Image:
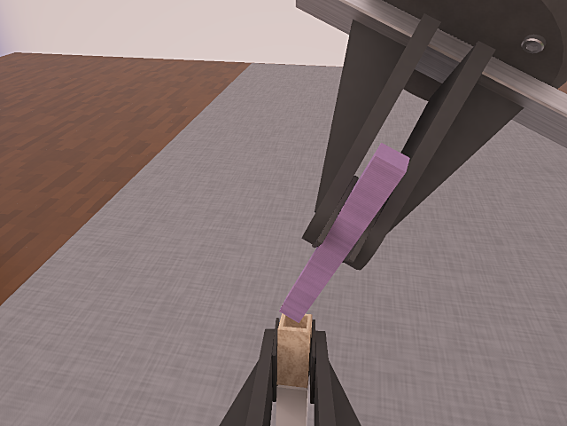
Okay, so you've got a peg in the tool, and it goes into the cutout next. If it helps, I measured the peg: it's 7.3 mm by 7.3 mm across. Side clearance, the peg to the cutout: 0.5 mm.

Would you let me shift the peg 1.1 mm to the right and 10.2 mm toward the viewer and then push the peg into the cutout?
No. That move goes the wrong way. Swing the peg's back end 20° to the left and 25° away from the viewer, pivoting on its tip. Twist it 11° anticlockwise, as seen from its back end. Move the peg 1.1 mm to the right and 10.2 mm away from the viewer. Then guide it straight in.
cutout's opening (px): (295, 320)
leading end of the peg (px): (292, 308)
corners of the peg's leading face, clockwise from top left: (287, 295), (306, 306), (298, 323), (278, 311)
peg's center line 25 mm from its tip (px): (323, 261)
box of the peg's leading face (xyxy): [278, 295, 306, 323]
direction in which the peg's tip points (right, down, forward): [-0.34, 0.69, 0.64]
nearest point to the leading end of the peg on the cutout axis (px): (296, 293)
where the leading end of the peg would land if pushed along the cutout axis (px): (291, 337)
